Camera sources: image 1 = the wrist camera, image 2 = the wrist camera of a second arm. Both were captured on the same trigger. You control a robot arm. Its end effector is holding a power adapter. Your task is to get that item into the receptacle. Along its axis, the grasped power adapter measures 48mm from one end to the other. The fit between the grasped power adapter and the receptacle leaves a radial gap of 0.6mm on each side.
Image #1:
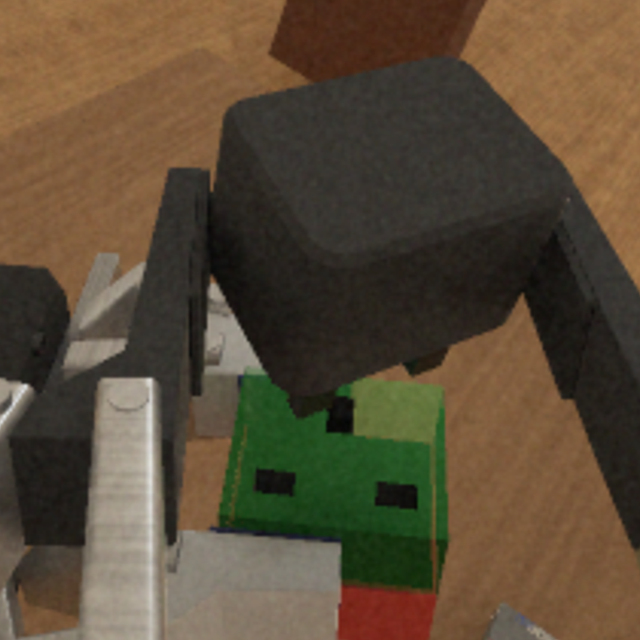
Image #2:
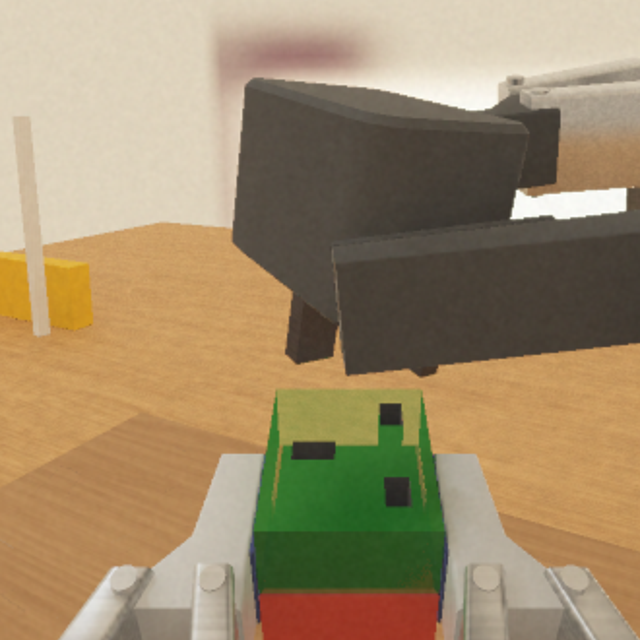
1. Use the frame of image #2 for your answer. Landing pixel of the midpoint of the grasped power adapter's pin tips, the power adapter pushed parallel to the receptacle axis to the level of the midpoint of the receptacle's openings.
(343, 456)

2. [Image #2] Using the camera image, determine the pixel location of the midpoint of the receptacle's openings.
(349, 450)

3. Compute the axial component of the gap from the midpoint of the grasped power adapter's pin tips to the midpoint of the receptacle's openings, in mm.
26.6

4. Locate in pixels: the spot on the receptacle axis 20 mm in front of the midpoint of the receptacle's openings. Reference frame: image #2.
(349, 373)

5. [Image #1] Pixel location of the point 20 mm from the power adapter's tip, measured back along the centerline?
(361, 267)

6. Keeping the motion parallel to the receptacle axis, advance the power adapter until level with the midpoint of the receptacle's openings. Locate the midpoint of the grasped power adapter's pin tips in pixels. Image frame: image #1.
(330, 439)

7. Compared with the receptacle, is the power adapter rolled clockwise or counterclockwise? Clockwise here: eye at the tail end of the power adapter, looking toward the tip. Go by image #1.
Counterclockwise

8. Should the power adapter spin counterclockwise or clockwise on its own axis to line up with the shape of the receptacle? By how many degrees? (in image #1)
34° clockwise

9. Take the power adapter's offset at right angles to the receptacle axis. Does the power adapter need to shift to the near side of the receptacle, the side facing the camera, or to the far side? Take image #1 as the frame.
near

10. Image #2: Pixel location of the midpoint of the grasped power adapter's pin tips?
(342, 350)

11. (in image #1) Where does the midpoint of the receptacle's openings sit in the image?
(338, 445)

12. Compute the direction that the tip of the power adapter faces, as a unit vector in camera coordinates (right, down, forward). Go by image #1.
[-0.14, 0.71, 0.69]

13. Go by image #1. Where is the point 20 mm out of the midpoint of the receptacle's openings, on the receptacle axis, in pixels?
(344, 372)

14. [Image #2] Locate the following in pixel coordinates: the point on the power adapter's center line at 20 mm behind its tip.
(357, 252)

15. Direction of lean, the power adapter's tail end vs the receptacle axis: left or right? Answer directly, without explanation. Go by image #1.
Right

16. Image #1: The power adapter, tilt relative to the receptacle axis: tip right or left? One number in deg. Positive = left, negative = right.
8

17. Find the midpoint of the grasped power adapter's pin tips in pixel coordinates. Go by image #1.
(338, 340)

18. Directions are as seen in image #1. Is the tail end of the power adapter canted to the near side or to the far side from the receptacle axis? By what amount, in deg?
8° to the near side

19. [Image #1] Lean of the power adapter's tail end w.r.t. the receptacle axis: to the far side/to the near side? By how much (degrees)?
8° to the near side
